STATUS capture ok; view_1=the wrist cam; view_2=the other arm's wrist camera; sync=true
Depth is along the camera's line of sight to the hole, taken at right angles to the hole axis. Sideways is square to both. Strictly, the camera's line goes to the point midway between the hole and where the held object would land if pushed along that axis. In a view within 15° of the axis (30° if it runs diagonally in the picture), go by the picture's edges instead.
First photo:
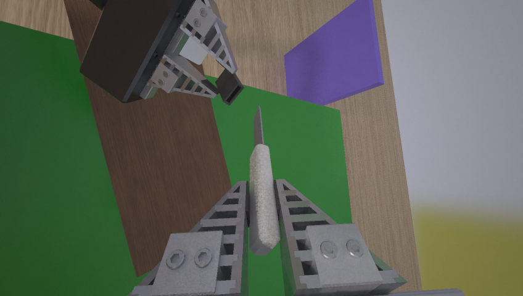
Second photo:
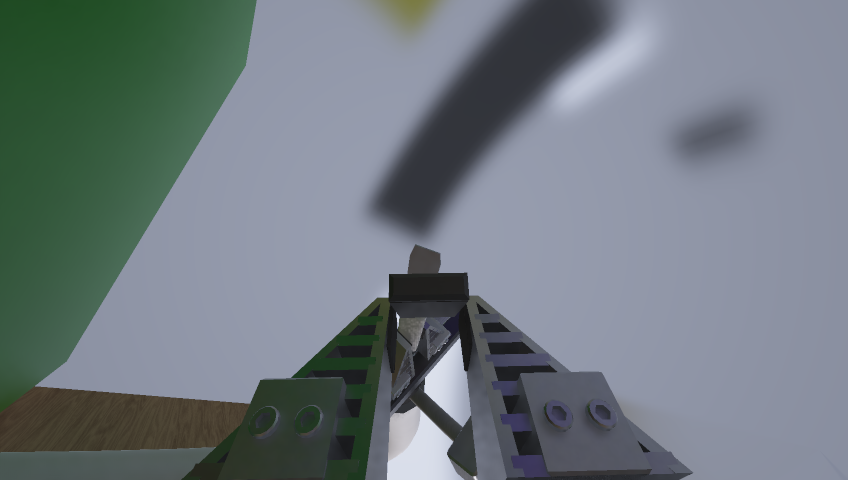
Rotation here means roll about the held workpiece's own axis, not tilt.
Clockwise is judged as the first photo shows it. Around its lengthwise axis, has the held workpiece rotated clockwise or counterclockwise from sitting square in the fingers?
clockwise
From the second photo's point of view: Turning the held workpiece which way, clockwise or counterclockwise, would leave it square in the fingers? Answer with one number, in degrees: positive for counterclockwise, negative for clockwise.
-23
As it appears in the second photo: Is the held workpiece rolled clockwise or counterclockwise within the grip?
counterclockwise
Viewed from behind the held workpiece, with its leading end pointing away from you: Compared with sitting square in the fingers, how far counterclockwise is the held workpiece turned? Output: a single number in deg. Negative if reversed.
-23
